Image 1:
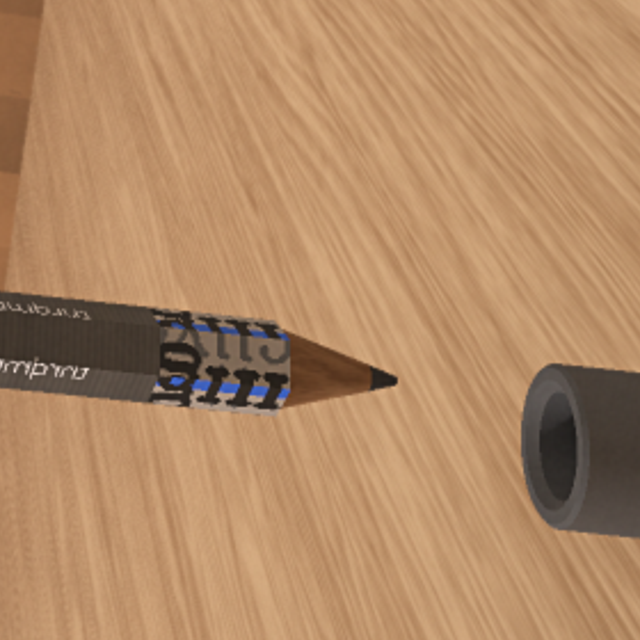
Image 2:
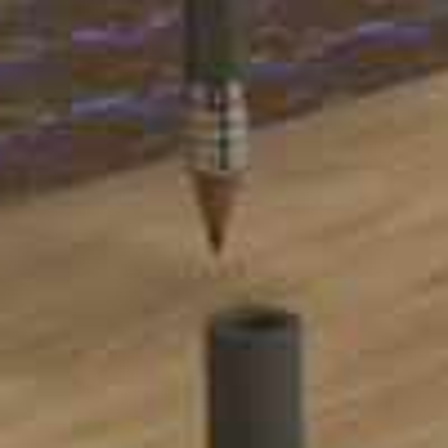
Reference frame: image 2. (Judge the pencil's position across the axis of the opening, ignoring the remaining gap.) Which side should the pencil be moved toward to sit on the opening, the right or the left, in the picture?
right

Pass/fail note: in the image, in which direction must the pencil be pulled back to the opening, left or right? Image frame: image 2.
Right

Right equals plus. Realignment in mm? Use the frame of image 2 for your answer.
5 mm

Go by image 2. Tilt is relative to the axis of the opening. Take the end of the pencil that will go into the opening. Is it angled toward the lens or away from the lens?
Toward the lens

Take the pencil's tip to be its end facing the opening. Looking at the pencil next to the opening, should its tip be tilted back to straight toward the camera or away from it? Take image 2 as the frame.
Its tip should be tilted back away from the camera.

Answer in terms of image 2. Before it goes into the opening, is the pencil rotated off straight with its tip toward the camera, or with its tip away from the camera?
It's rotated with its tip toward the camera.

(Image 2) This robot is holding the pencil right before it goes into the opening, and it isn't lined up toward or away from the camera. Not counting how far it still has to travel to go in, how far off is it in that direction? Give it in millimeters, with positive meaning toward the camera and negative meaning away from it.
+6 mm

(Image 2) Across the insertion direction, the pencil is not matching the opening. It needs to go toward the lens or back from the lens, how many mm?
Back from the lens, 6 mm.
